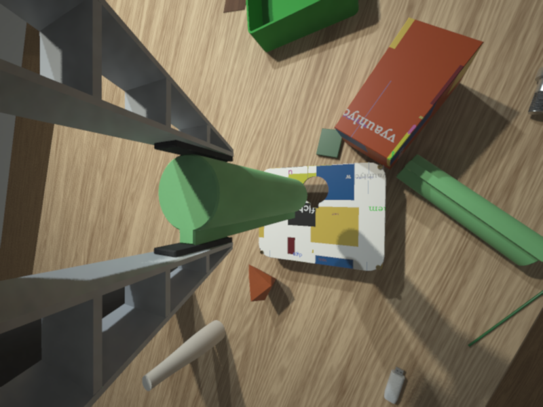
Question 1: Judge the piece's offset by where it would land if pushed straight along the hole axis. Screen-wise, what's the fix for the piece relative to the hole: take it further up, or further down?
Take it further up on the screen.
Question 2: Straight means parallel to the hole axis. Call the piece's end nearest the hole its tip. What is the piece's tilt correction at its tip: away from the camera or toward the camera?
The tip needs 4° toward the camera.
